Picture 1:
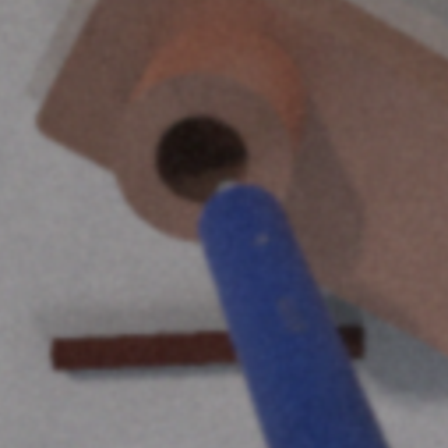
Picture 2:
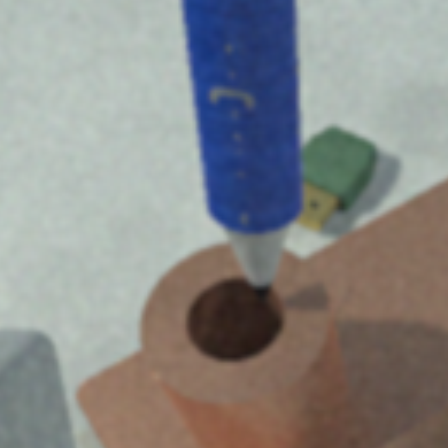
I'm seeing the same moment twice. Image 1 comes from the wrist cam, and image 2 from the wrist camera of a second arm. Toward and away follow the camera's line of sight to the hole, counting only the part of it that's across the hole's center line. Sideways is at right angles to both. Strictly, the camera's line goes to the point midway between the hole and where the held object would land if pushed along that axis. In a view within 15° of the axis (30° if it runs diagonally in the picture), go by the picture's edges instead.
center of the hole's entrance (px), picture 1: (201, 159)
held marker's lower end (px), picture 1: (225, 181)
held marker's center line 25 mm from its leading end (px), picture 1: (250, 247)
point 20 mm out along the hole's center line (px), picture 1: (180, 213)
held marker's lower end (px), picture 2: (262, 299)
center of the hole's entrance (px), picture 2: (235, 318)
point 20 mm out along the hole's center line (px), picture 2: (202, 237)
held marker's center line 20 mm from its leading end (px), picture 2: (254, 186)
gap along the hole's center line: 1.8 mm
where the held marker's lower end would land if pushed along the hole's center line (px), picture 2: (265, 305)
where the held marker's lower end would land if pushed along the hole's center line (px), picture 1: (226, 177)
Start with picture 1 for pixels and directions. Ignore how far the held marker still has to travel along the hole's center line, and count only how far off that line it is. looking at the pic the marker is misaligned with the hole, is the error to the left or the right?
to the right
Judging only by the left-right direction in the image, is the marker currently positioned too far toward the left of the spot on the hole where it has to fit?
No
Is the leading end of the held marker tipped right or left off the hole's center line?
left
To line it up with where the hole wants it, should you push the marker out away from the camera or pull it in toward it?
Pull in
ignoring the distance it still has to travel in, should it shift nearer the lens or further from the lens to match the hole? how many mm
nearer the lens, 1.2 mm
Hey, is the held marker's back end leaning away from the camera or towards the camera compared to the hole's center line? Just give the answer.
towards
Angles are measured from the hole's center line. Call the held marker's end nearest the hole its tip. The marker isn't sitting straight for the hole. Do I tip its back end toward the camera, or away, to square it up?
Away
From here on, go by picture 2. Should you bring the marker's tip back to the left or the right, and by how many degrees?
The right, 10°
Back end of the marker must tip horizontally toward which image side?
Left
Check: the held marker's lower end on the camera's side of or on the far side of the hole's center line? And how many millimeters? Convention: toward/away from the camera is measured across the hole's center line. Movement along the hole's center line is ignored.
0.5 mm to the far side
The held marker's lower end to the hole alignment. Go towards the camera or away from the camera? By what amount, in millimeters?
0.5 mm towards
